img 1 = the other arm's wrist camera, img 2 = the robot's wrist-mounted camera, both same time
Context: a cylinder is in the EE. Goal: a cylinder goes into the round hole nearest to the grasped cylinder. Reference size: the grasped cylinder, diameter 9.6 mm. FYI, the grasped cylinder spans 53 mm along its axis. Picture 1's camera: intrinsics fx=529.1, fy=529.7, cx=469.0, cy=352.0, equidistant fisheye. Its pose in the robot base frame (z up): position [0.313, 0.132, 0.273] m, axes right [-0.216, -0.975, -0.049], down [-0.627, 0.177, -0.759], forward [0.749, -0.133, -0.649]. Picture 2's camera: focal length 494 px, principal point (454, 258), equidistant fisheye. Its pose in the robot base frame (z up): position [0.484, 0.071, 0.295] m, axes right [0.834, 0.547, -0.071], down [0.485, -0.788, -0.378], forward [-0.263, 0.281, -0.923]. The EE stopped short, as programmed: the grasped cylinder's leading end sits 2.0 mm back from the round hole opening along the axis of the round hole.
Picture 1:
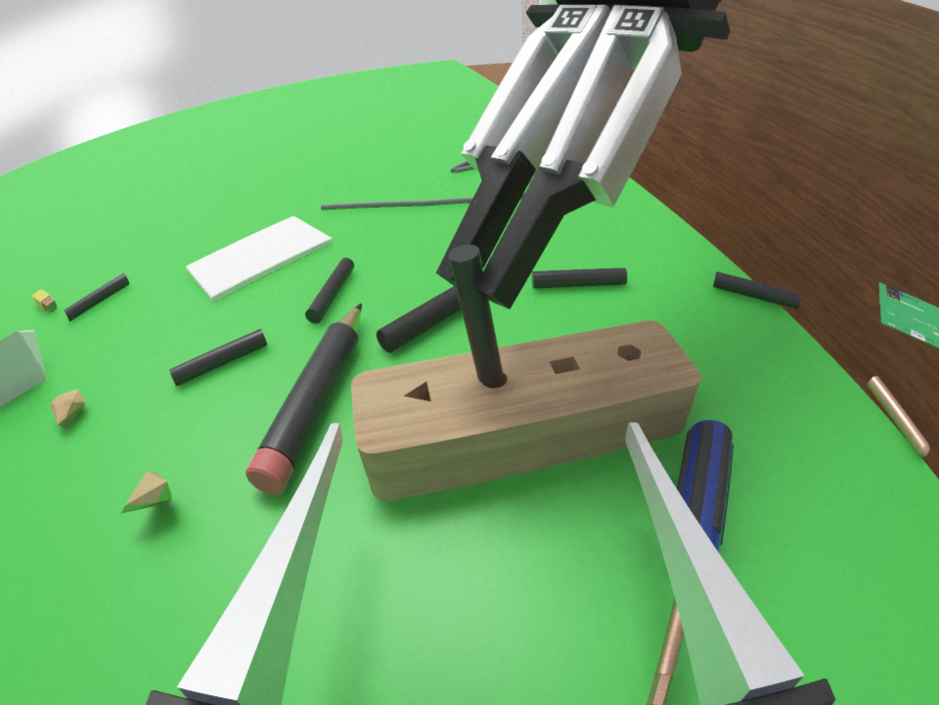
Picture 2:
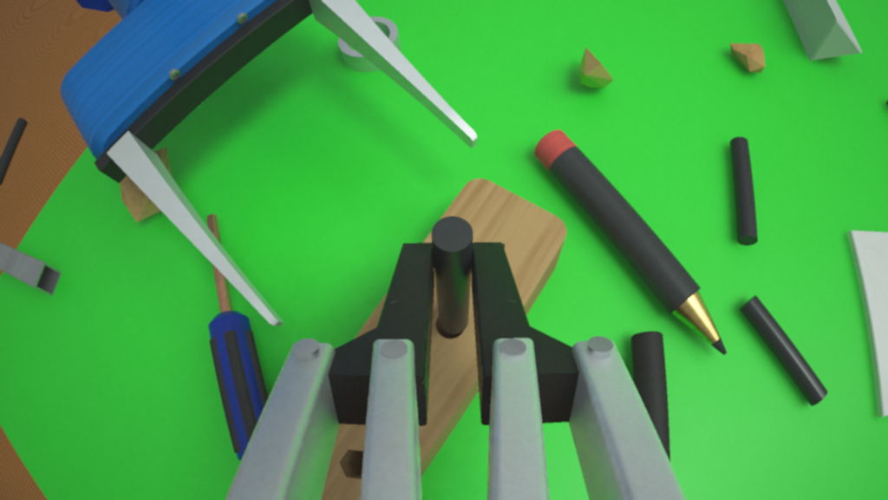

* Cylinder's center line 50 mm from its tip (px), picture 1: (465, 260)
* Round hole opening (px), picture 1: (494, 379)
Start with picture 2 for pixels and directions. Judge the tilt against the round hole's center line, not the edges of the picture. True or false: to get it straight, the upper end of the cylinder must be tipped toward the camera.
True
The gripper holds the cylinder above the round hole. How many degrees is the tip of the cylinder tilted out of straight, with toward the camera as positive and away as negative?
+5°
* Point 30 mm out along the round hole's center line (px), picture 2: (441, 296)
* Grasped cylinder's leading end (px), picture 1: (490, 374)
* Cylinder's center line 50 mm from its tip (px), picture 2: (452, 239)
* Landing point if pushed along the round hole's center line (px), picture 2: (454, 321)
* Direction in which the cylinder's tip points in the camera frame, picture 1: [0.18, 0.72, 0.67]
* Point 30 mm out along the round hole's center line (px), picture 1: (492, 313)
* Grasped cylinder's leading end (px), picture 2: (453, 320)
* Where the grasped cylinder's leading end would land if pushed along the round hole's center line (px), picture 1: (490, 378)
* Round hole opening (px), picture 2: (450, 324)
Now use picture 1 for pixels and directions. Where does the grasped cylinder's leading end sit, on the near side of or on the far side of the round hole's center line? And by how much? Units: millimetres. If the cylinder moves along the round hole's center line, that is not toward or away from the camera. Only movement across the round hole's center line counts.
Far side, 0.2 mm
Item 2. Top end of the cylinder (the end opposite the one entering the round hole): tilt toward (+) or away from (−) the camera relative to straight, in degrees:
2°
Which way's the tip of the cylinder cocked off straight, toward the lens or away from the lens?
Away
